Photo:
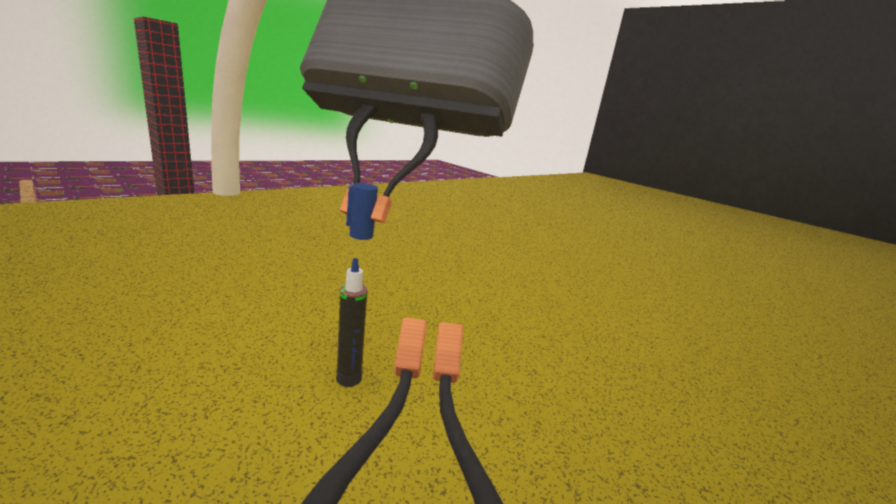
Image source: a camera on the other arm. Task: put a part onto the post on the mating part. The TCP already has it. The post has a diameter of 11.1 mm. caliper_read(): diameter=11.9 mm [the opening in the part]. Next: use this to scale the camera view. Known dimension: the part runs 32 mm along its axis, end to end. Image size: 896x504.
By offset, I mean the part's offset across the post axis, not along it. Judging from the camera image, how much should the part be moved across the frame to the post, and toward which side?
2.7 mm toward the left
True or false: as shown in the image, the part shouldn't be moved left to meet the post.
False
